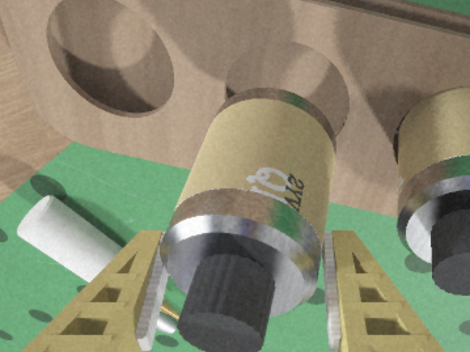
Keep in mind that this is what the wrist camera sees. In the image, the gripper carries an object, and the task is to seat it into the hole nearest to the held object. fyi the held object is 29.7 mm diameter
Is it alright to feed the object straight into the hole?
Yes. It's lined up and straight, so slide it straight in.
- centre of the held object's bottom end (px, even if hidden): (274, 140)
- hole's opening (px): (286, 103)
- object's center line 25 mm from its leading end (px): (253, 215)
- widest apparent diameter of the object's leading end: 109 px
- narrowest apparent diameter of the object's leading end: 88 px
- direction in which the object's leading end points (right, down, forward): [0.16, -0.78, 0.60]
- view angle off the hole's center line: 34°
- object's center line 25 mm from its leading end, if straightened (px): (253, 215)
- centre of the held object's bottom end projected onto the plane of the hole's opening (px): (286, 99)
